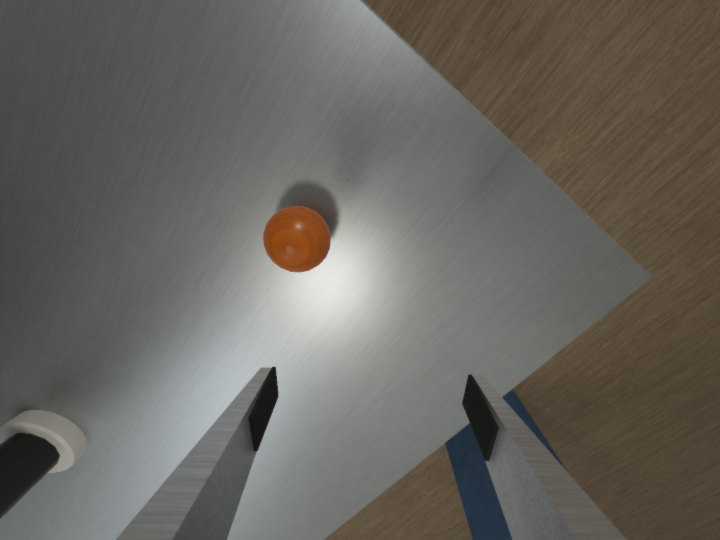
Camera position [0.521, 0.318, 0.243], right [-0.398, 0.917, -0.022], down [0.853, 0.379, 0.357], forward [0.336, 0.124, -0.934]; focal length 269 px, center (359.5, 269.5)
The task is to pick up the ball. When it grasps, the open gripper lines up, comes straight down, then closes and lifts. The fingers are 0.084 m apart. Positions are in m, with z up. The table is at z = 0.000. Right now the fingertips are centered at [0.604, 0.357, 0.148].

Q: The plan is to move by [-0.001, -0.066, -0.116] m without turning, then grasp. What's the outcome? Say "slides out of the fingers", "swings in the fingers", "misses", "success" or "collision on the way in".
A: success

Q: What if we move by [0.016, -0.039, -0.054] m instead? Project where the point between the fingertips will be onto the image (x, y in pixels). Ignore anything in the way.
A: [303, 319]

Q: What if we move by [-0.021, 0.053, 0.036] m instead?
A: [549, 479]

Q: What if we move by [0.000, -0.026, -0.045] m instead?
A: [329, 313]

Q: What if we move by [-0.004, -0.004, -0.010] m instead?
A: [366, 361]

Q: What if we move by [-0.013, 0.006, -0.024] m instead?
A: [391, 336]

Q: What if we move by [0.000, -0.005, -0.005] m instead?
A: [361, 373]

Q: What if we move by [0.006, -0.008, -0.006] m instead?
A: [349, 377]

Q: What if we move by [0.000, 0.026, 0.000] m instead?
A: [422, 404]
